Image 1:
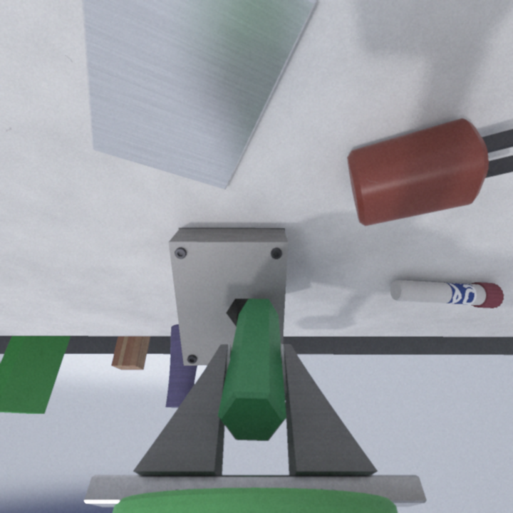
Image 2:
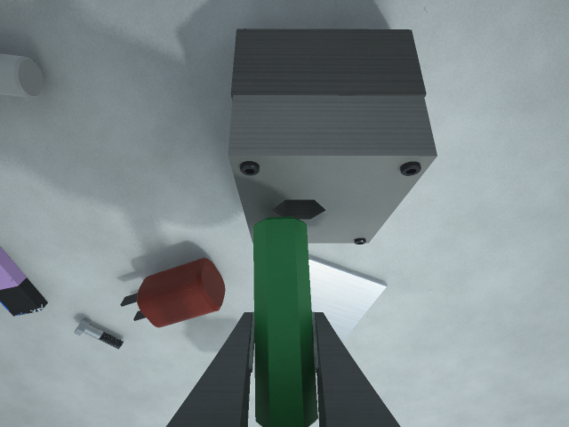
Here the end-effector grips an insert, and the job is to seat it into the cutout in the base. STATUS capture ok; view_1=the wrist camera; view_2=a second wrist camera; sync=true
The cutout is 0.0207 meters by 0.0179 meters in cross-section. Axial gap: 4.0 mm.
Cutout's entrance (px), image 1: (245, 312)
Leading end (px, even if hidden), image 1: (258, 313)
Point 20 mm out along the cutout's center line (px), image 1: (243, 337)
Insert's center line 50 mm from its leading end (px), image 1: (254, 379)
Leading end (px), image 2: (279, 222)
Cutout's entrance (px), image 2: (298, 210)
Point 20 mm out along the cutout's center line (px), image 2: (299, 261)
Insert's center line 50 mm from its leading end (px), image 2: (284, 365)
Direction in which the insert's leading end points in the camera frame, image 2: [-0.04, -0.96, 0.28]
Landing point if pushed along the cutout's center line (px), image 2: (279, 212)
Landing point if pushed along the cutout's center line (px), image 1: (258, 309)
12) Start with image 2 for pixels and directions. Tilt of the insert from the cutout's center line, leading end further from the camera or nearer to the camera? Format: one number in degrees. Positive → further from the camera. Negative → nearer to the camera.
-7.3
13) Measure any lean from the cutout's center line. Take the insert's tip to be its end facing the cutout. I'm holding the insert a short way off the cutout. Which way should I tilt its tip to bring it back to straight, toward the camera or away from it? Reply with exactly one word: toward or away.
away
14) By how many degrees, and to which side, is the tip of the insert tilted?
2.1° to the left
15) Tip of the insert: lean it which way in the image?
Right
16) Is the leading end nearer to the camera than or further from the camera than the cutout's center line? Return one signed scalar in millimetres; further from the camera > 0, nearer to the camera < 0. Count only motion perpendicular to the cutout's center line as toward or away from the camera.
+2
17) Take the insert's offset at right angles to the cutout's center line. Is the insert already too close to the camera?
No
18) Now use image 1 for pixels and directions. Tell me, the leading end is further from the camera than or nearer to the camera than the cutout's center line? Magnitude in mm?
Nearer, 3 mm
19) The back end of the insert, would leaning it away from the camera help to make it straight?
Yes
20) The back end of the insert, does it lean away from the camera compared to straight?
No
